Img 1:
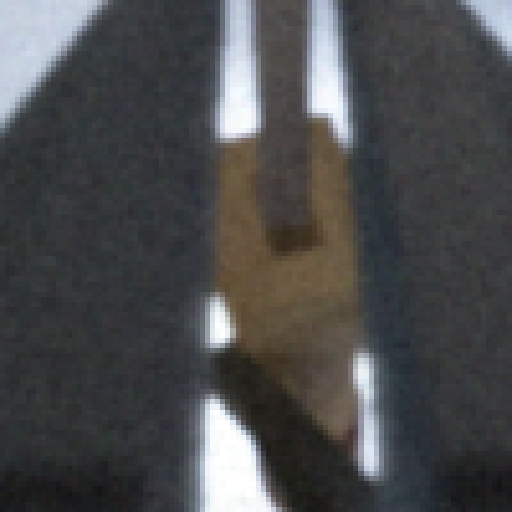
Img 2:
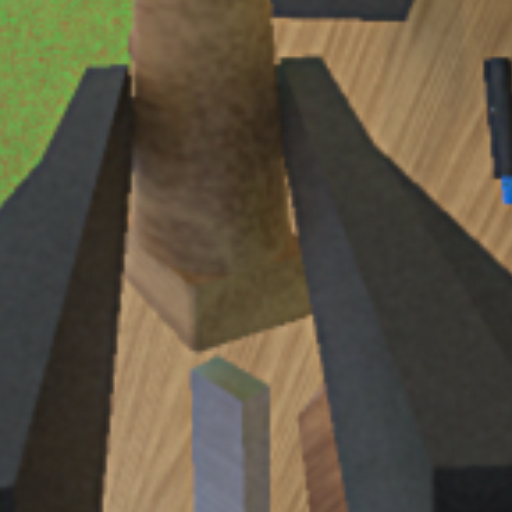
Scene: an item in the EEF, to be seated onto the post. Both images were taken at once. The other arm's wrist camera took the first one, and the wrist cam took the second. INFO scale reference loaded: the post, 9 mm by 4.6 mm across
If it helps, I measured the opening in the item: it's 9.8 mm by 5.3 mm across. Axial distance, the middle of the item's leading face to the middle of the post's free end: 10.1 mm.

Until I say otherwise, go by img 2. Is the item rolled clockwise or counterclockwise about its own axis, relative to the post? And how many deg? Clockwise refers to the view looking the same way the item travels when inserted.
15° clockwise
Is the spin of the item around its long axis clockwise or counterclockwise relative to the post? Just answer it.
clockwise
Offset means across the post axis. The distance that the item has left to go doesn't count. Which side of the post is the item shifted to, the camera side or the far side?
The far side, 1.7 mm.
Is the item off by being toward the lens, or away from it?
Away from the lens, 1.7 mm.
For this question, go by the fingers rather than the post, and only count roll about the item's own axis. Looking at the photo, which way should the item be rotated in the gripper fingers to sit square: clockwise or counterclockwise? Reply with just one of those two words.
clockwise
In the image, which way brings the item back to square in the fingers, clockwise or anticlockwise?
clockwise
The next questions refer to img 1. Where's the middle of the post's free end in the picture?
x=284, y=182
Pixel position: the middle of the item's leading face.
x=286, y=209
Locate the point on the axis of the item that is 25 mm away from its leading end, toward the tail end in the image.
x=295, y=313
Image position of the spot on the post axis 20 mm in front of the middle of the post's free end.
x=286, y=275
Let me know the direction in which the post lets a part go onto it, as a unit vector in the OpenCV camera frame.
[-0.01, -0.63, -0.78]
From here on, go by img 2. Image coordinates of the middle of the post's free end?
x=229, y=377
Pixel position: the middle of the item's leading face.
x=214, y=295
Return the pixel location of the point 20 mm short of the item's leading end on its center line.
x=207, y=138
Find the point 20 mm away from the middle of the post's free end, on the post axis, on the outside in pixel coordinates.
x=228, y=225
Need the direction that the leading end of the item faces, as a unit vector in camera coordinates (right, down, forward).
[0.05, 0.94, 0.33]
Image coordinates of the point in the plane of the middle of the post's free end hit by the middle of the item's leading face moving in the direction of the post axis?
x=215, y=369
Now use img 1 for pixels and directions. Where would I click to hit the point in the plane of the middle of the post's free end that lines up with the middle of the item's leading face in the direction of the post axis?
x=285, y=159
